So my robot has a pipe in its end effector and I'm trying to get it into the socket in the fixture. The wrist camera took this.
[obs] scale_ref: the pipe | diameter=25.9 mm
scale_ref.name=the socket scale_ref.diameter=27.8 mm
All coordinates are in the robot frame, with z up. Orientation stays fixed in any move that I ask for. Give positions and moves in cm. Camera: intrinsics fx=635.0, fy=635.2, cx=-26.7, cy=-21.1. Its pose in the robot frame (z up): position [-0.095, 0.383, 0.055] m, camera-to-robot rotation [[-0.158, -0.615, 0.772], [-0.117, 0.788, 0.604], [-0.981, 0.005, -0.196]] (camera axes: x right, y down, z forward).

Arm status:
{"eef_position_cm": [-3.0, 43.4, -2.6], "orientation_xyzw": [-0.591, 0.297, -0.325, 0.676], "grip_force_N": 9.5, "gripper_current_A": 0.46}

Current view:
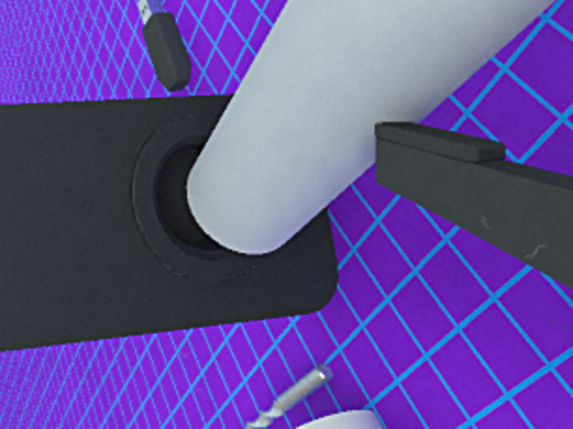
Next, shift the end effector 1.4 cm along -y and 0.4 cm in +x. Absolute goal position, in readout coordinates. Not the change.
[-2.6, 42.0, -2.6]
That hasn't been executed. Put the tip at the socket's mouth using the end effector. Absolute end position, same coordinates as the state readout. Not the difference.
[-2.2, 44.5, -2.5]
